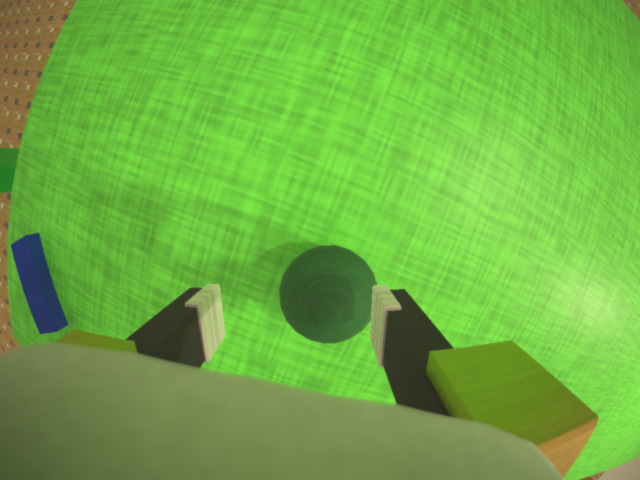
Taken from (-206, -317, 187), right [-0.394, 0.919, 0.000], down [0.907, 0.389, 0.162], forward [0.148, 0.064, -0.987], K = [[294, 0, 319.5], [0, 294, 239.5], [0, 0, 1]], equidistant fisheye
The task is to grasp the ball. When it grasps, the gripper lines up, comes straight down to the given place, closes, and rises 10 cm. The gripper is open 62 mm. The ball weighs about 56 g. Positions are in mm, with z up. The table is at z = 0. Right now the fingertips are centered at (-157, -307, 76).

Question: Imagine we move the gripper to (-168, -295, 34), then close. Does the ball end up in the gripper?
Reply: Yes

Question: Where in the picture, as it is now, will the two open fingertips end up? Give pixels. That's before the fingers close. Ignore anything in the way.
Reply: (271, 273) and (385, 273)

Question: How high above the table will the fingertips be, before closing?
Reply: 34 mm

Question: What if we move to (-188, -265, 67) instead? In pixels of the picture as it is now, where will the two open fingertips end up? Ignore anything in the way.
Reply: (344, 279) and (474, 275)

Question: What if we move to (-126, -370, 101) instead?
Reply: (70, 325) and (184, 346)

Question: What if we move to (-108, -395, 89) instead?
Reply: (53, 320) and (138, 337)

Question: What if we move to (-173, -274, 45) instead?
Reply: (310, 287) and (427, 285)

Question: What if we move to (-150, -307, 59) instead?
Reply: (229, 310) and (358, 312)

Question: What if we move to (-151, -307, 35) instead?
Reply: (242, 292) and (353, 293)

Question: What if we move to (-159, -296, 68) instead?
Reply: (251, 311) and (391, 311)

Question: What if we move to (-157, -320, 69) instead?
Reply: (202, 292) and (341, 295)
